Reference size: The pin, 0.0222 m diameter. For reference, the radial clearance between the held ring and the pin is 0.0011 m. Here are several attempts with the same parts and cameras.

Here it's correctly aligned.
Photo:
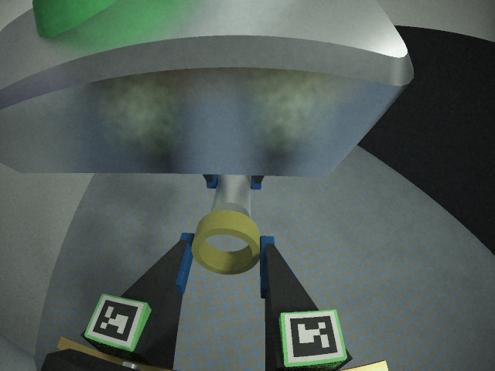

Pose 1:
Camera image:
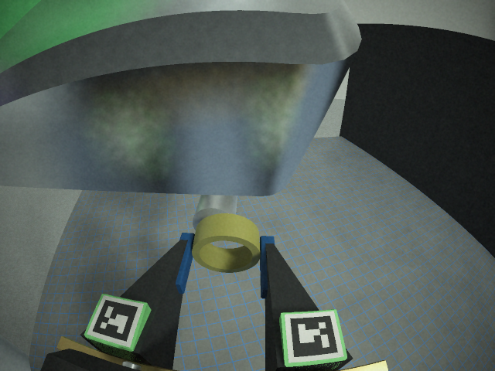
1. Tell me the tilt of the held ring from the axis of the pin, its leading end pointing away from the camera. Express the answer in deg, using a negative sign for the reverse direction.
-9
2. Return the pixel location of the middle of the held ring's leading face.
(227, 234)
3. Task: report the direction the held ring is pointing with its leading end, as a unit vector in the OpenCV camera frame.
[-0.01, -0.65, 0.76]

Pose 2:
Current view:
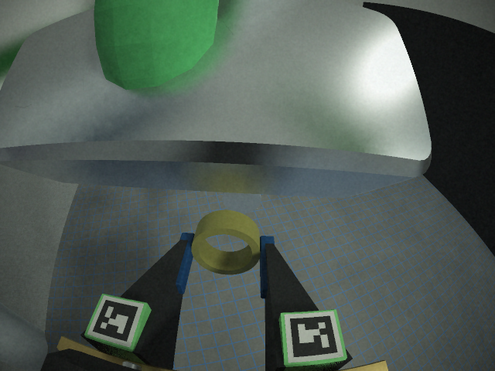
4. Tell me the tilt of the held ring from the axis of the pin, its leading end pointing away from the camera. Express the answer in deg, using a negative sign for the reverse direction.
8
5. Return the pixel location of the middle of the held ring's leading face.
(227, 234)
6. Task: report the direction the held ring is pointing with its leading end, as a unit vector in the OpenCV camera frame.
[0.02, -0.52, 0.86]
